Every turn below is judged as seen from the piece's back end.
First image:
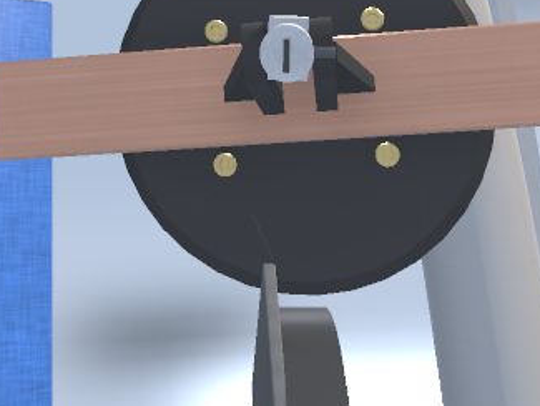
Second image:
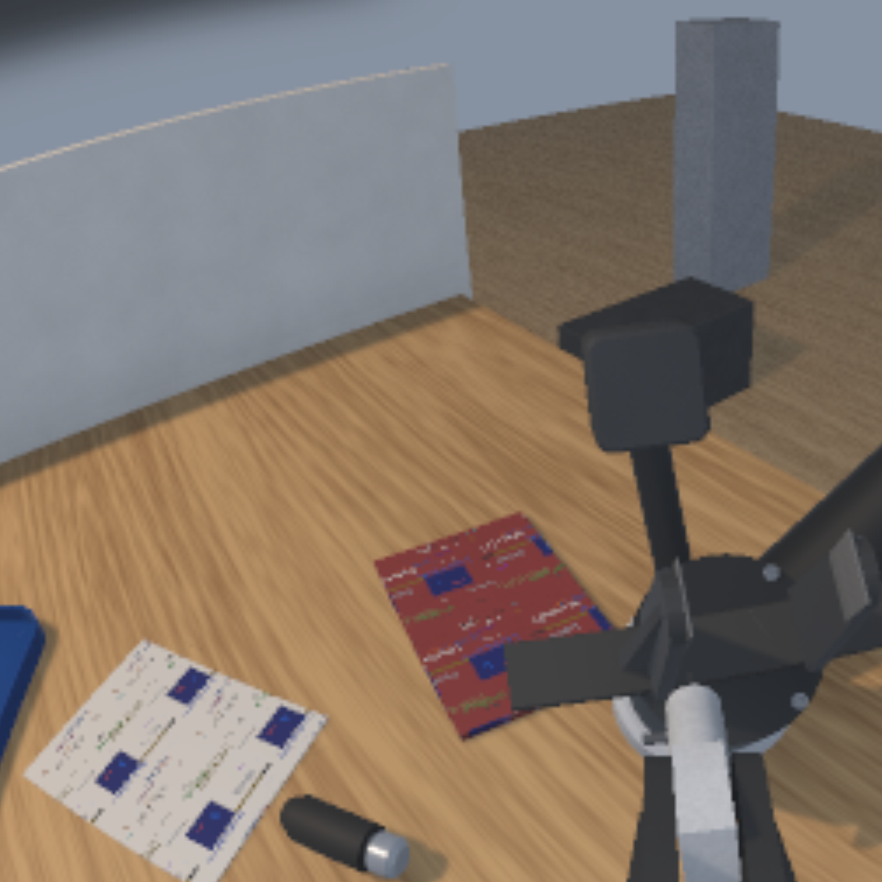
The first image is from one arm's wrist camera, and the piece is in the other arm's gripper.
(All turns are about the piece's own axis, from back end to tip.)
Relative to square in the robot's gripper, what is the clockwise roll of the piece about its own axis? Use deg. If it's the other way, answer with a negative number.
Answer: -6.3
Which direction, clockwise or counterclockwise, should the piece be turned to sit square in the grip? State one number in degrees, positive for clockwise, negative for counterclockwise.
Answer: 6.3
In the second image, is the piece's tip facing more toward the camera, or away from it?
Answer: Away
